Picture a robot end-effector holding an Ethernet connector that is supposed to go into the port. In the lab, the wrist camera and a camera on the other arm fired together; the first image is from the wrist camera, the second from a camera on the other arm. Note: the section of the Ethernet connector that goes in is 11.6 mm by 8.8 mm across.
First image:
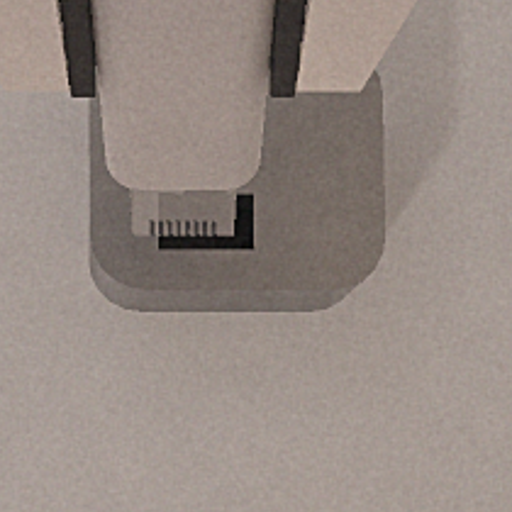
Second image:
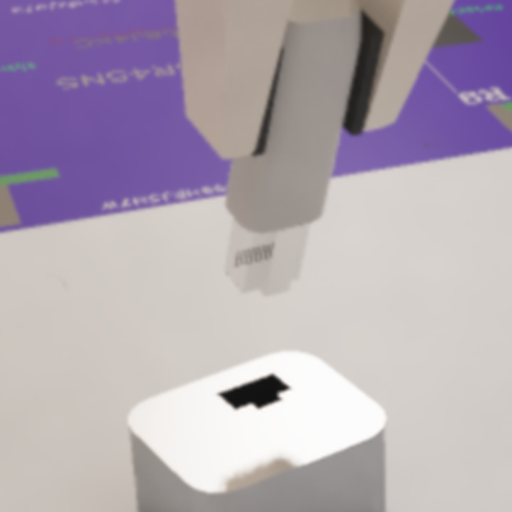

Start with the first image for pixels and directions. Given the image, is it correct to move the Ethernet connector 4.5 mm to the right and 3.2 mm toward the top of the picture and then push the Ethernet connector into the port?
No. Swing the Ethernet connector's tail end 3.8° to the right and 15.3° toward the bottom of the picture, pivoting on its bottom. Then make that move, and slide it straight in.
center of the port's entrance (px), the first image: (206, 221)
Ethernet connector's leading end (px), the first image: (182, 210)
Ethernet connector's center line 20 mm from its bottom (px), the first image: (182, 120)
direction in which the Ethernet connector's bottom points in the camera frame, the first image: [0.00, 0.35, 0.94]
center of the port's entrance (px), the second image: (254, 391)
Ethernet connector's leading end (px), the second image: (261, 276)
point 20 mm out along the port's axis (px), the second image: (248, 294)
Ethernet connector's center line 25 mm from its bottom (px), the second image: (282, 163)
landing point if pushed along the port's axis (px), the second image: (267, 375)
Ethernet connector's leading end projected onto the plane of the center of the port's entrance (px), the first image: (171, 245)
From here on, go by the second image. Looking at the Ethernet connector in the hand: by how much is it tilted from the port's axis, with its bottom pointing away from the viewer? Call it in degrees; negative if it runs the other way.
+11.7
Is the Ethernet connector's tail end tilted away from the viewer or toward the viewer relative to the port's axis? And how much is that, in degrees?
11.7° toward
